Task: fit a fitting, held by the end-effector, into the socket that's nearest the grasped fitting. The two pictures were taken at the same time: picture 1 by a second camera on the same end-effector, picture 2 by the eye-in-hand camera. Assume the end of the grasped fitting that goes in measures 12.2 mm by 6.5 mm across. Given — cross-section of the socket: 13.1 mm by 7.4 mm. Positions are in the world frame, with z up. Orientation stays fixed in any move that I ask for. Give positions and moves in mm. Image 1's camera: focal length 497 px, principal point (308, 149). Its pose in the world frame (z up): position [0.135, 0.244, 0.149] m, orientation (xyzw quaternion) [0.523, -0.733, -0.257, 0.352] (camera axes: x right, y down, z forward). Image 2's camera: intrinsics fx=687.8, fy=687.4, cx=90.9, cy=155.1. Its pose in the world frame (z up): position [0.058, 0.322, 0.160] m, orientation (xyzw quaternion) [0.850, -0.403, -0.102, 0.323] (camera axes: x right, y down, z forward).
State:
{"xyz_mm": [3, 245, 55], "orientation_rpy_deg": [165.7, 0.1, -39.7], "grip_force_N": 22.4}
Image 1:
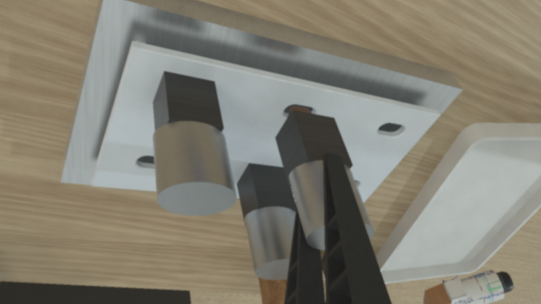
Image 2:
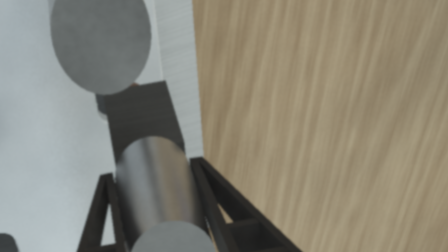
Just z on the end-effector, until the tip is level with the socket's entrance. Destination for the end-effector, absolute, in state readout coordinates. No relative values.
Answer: [3, 245, 50]
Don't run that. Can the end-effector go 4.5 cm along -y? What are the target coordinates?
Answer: [3, 200, 55]
